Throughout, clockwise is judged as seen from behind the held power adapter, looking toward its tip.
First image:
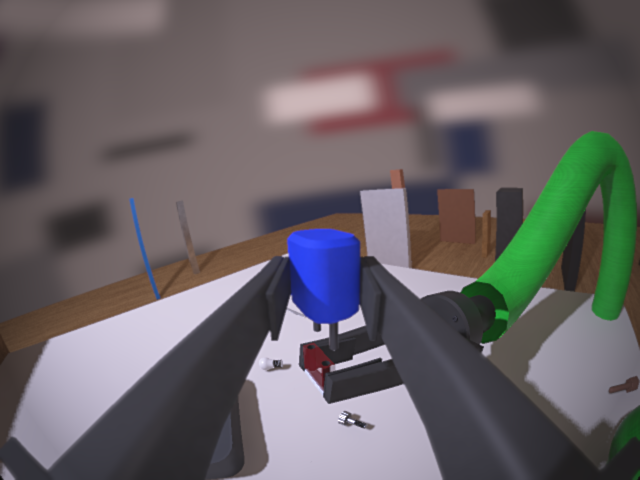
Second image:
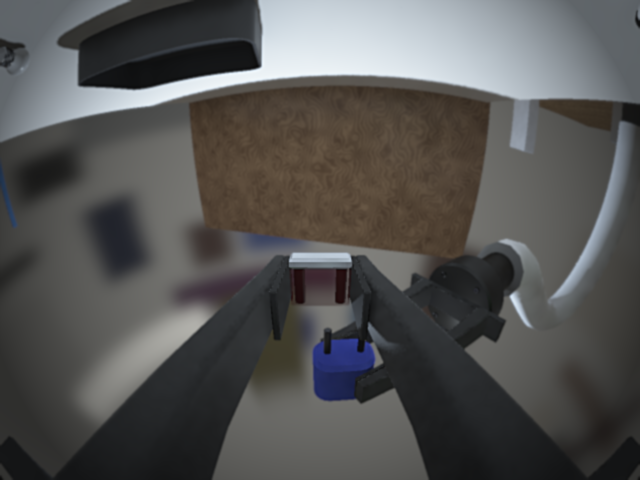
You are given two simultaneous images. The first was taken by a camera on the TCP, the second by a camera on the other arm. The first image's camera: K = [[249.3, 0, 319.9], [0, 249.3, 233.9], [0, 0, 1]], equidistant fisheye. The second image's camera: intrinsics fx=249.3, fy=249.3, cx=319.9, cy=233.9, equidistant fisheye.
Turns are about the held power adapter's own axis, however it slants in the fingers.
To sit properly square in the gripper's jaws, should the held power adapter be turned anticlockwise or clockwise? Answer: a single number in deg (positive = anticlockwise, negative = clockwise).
-25.8
